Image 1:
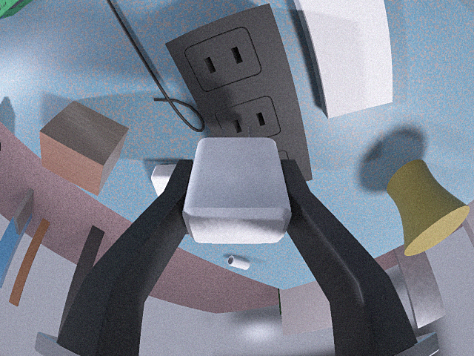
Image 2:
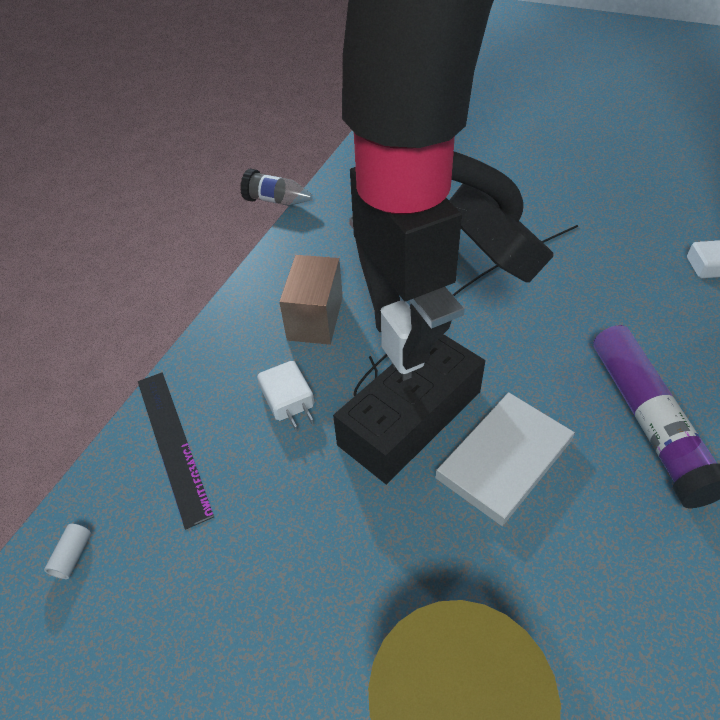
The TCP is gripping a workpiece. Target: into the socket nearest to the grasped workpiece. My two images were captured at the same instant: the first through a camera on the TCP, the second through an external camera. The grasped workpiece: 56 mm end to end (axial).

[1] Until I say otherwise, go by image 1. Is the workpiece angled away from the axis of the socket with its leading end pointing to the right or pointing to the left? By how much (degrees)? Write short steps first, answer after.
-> Leading end at (236, 131)
50 mm back along its center line: (237, 217)
If it were straight, that would be at (236, 217)
The difference has a component of 0.0 px to the right
At about 3.19 px/mm, that's 0.0 / 3.19 = 0.0 mm
Its tail end leans asin(0.0 / 50) = 0° that way
Answer: 0 degrees
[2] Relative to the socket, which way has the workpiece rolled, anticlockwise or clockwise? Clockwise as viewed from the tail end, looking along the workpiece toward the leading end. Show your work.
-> Across its leading end, its midline runs from (222, 131) to (251, 131)
Matched to the socket, that would run from (223, 135) to (250, 127)
So it's rolled about 20° clockwise
Answer: Clockwise
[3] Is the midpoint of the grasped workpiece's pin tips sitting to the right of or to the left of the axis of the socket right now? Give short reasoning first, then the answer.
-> Leading end at (236, 131), socket at (249, 122)
Gap along the axis ≈ 6.7 mm
Pushed straight in, it lands at (236, 125)
Its miss has a component of 12.1 px to the left
Scale that way ≈ 1.95 px/mm
Offset = 12.1 / 1.95 = 6.2 mm
Answer: Left
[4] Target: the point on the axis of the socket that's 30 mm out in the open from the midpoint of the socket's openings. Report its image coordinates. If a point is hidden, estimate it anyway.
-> (252, 159)
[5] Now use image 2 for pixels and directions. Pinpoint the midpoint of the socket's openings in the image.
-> (408, 384)
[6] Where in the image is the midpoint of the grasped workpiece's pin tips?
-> (402, 372)
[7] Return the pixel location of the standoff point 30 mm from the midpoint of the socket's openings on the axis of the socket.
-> (408, 356)
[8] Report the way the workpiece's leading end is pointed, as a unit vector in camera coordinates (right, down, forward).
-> [0.04, 0.65, 0.76]
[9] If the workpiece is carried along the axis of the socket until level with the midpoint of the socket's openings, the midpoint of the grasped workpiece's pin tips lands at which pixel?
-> (402, 378)
